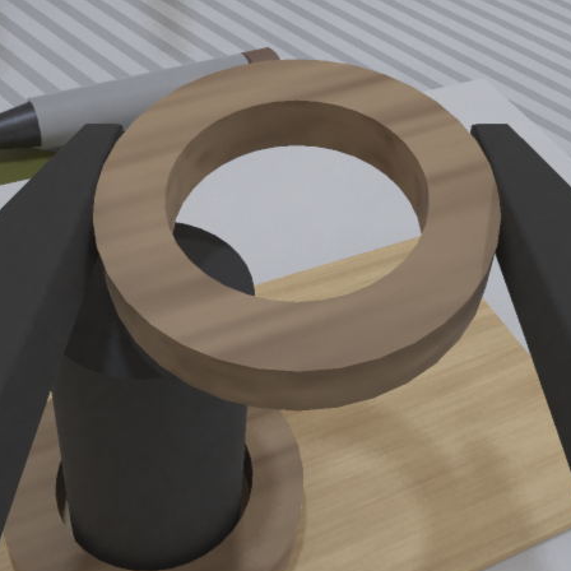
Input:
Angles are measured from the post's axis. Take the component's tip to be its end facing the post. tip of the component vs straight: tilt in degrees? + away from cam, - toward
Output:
+8°

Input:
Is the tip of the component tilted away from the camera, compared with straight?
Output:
Yes

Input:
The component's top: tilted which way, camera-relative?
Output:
Toward the camera.

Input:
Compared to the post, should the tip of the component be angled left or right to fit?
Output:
Left.

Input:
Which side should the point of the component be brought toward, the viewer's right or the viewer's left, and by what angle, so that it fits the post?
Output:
The viewer's left, 5°

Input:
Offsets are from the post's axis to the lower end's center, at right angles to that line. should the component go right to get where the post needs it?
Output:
no
